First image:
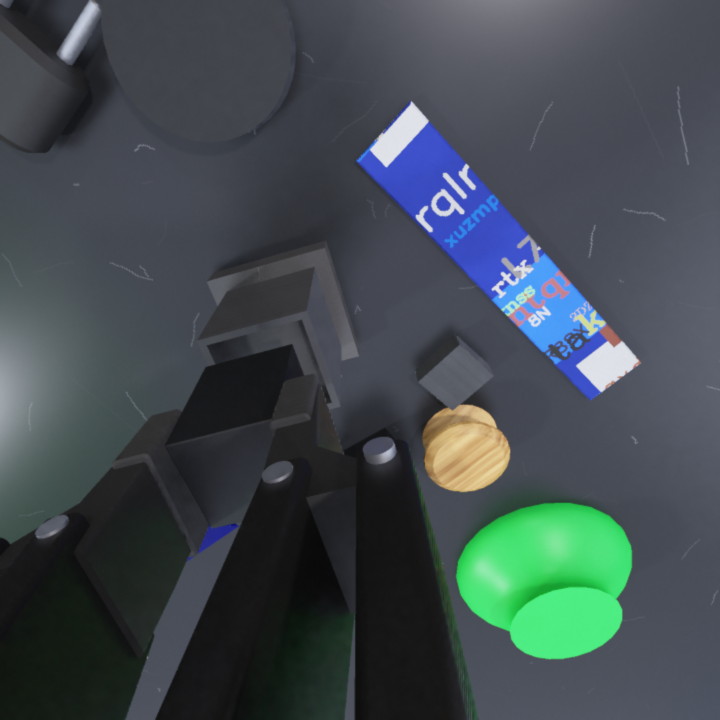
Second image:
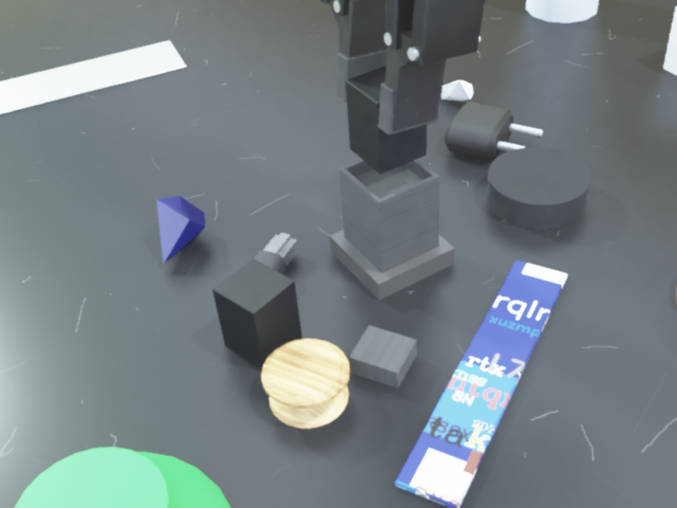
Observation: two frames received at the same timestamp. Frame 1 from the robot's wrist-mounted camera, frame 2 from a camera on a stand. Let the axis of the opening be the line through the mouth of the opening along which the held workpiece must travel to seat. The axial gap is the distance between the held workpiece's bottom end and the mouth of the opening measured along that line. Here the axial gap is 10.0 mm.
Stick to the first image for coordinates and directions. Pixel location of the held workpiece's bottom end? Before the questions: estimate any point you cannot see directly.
x=264, y=392
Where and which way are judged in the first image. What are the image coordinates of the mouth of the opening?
x=271, y=375
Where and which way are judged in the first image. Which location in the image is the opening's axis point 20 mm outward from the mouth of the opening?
x=260, y=413
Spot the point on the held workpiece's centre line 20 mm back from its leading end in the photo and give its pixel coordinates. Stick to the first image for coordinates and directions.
x=252, y=436
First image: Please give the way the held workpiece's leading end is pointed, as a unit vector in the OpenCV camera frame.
[-0.03, -0.46, 0.89]
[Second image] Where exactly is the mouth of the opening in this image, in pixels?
x=388, y=172
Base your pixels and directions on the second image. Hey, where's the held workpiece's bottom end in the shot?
x=387, y=152
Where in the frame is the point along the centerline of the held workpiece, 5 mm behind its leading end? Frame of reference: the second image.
x=387, y=142
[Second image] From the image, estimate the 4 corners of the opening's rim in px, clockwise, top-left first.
x=345, y=168, x=396, y=147, x=433, y=175, x=379, y=198
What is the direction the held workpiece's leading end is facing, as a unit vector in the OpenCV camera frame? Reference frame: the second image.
[0.06, 0.76, 0.65]
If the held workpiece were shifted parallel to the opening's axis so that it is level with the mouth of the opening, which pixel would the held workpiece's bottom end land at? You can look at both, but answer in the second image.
x=388, y=171
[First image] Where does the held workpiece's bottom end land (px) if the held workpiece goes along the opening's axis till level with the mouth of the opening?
x=269, y=374
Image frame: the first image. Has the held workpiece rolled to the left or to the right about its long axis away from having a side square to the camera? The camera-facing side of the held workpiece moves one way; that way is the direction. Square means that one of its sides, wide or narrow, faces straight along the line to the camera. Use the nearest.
Left
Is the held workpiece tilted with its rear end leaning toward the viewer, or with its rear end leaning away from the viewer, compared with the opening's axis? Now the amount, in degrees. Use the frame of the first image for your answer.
0 degrees
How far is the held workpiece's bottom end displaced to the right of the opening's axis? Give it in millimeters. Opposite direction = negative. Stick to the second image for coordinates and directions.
0
